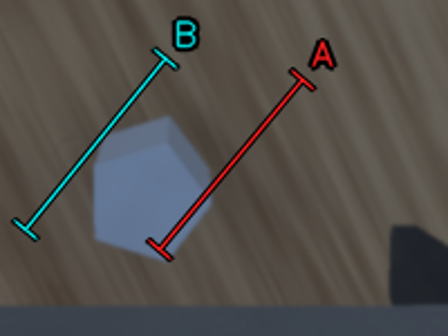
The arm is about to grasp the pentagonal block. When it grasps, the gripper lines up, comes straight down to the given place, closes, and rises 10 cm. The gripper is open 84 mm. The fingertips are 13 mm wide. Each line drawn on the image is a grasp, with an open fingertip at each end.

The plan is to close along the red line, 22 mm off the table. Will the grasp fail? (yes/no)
yes
